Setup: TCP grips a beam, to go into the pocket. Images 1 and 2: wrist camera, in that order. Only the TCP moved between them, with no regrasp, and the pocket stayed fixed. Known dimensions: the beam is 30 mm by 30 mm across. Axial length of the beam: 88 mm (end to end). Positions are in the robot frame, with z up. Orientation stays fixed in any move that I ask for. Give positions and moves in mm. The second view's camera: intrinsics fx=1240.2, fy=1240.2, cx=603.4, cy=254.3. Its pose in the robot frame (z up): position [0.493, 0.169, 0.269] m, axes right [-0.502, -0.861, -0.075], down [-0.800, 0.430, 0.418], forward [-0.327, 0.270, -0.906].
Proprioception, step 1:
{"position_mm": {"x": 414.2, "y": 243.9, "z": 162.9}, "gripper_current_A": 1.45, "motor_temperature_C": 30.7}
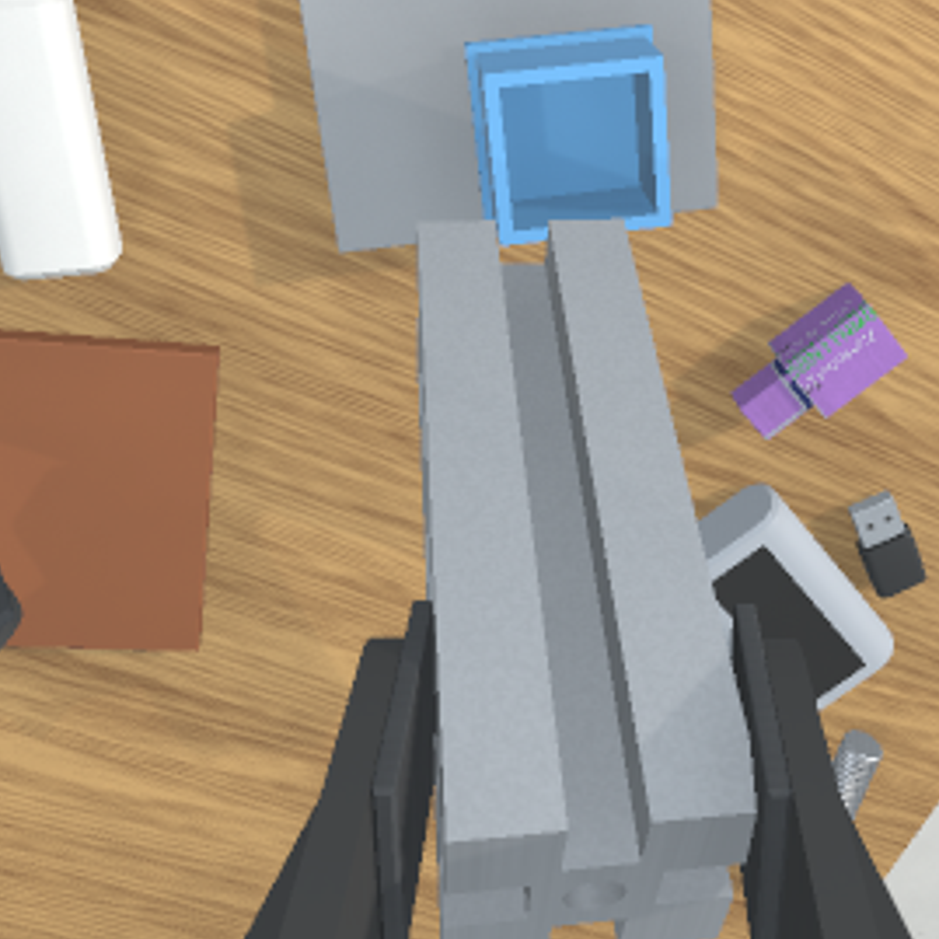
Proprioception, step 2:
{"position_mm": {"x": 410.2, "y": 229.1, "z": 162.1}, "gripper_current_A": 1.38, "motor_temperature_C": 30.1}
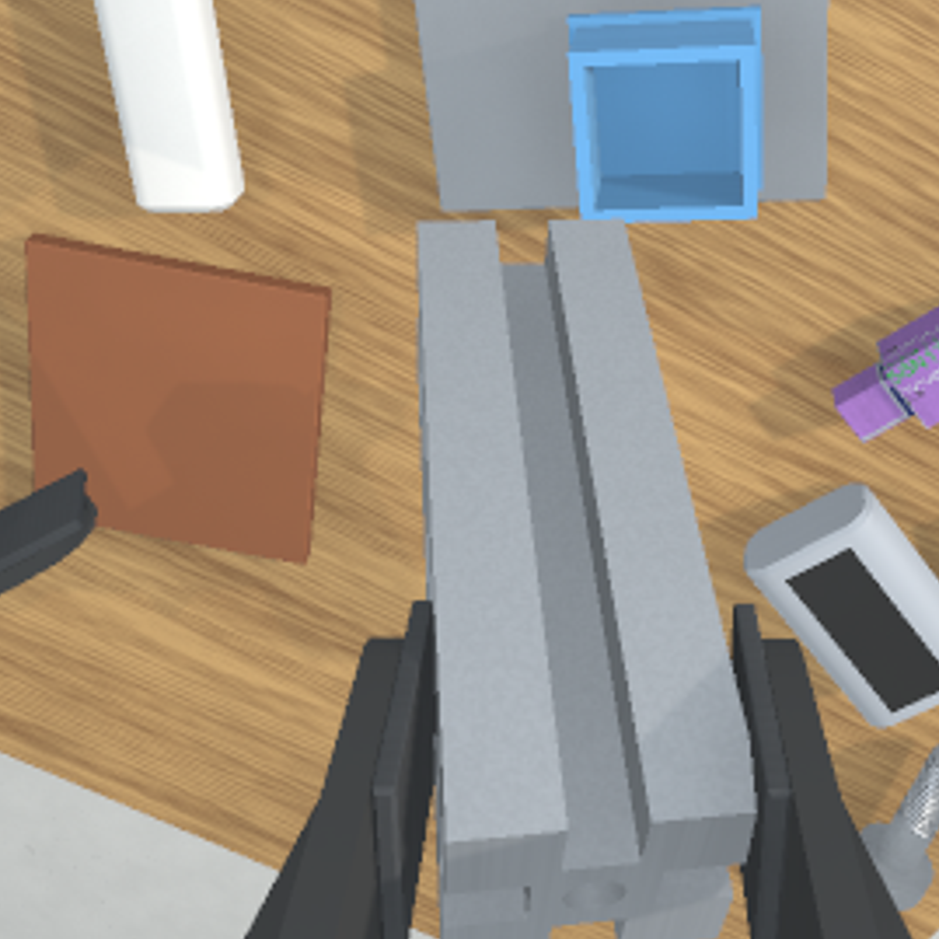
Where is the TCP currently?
{"x": 410.2, "y": 229.1, "z": 162.1}
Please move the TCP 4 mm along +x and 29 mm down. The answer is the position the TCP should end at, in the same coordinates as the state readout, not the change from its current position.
{"x": 414.2, "y": 229.1, "z": 133.1}
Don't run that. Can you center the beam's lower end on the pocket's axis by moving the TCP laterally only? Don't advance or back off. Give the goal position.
{"x": 400.7, "y": 211.0, "z": 162.1}
